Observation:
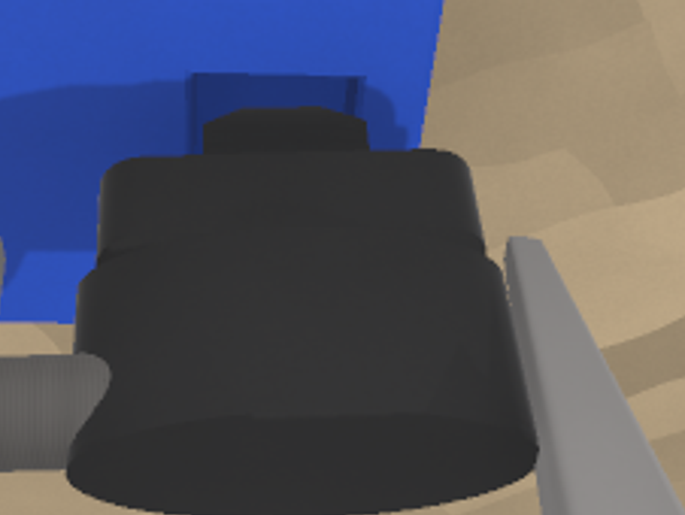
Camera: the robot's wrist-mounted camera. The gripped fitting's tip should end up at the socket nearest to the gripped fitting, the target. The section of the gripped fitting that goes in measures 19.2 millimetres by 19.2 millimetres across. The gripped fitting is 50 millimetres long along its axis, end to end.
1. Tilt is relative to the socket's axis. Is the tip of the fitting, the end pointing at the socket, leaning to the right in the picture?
No

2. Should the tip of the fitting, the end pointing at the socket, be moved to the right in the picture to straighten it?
Yes

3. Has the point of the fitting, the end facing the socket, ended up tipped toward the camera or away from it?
Toward the camera

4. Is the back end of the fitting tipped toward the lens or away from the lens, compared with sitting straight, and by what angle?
Away from the lens, 1.9°

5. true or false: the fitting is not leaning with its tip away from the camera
true

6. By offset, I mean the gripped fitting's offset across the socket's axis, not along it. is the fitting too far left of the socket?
no

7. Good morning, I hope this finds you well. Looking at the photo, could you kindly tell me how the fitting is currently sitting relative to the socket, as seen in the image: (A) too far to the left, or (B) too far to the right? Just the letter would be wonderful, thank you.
B

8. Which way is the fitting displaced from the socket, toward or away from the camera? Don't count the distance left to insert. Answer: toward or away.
toward

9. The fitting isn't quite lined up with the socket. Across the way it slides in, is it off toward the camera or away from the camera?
toward
